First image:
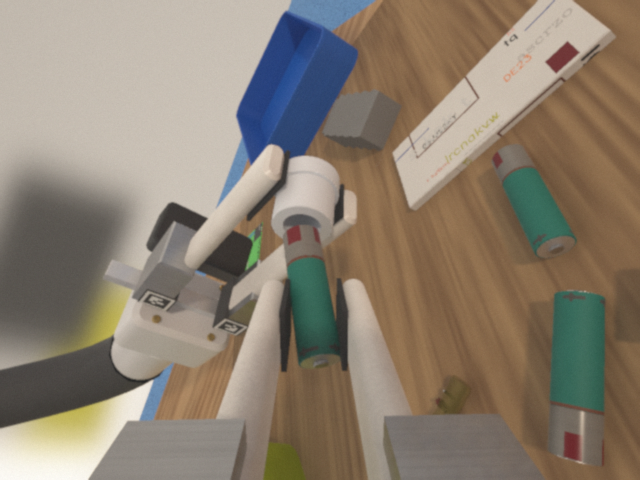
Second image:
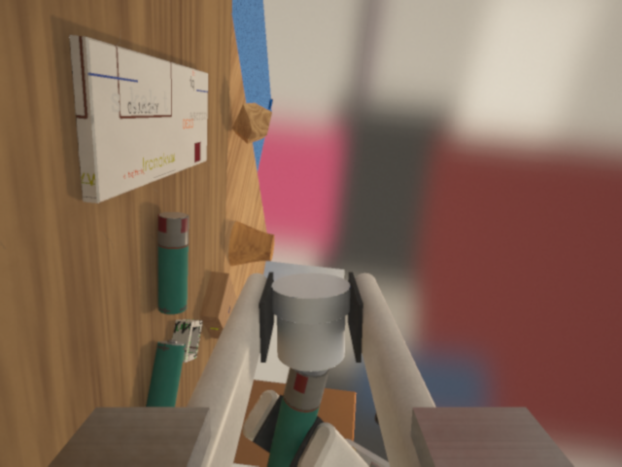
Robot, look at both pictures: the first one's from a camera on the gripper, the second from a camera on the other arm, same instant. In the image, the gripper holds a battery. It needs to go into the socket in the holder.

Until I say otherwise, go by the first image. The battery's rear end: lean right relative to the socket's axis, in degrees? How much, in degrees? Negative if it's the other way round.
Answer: 13
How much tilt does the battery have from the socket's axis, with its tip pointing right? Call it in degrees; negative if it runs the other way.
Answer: -13
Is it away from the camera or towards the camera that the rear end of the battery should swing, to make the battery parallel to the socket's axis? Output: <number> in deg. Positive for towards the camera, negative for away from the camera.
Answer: 1
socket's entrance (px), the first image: (302, 226)
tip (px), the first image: (301, 235)
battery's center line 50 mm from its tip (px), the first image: (320, 361)
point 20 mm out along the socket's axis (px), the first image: (296, 269)
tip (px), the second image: (310, 364)
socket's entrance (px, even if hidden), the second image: (310, 353)
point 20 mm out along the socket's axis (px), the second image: (310, 403)
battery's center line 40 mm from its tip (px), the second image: (289, 450)
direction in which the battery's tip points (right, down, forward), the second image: [0.21, -0.94, -0.28]
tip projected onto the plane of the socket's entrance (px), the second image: (310, 354)
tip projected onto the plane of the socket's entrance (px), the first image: (302, 227)
